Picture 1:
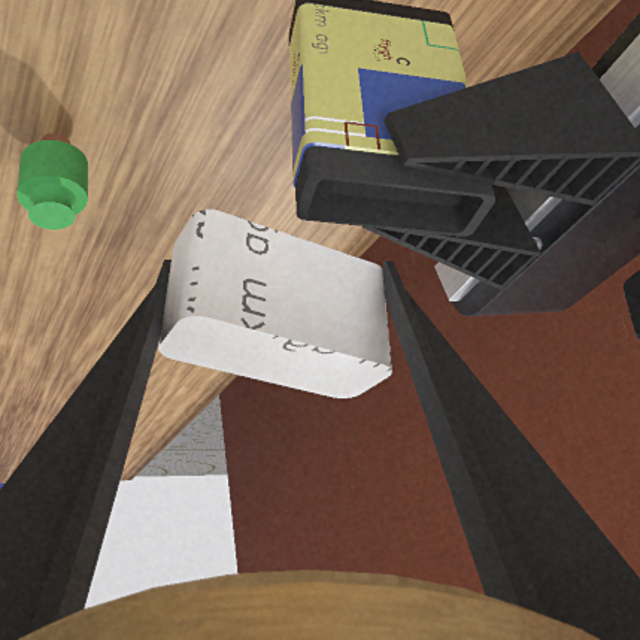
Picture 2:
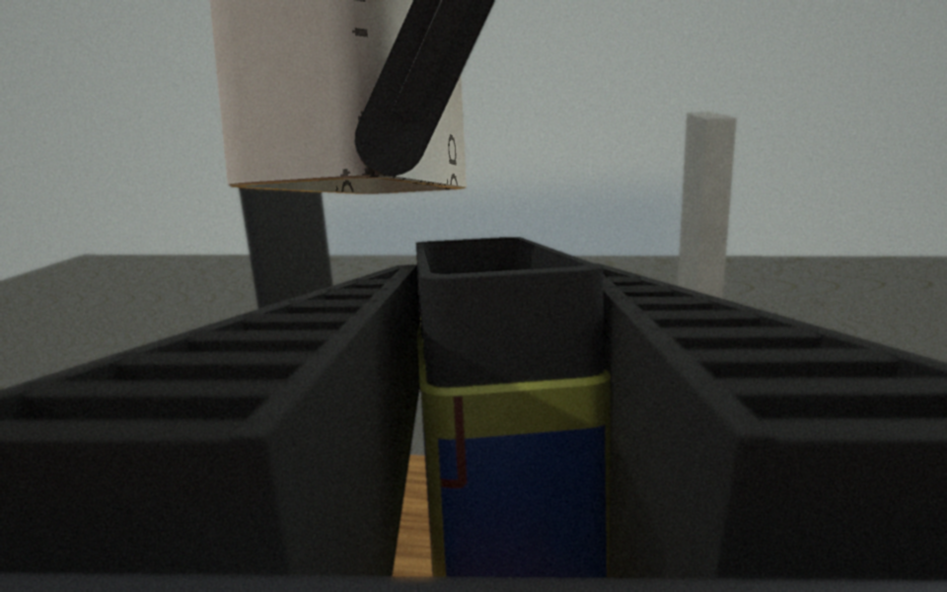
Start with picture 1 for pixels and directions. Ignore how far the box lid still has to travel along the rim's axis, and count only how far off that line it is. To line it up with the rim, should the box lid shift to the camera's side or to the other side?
the camera's side
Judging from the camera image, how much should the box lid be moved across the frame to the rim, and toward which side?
34.1 mm toward the right
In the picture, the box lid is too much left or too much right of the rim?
Too much left
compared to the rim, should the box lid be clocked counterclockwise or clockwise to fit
counterclockwise
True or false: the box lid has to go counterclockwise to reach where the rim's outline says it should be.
True.
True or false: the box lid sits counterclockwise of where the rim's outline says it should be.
False.
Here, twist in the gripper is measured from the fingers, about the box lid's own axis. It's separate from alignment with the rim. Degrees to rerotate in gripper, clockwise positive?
-26°
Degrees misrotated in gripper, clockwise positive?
+26°
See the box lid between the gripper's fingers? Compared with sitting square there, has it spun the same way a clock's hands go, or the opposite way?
It has spun the same way as a clock's hands, by 26°.
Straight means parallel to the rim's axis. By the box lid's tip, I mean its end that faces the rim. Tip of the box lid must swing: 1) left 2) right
1
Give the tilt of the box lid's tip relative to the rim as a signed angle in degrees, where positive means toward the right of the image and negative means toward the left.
+2°
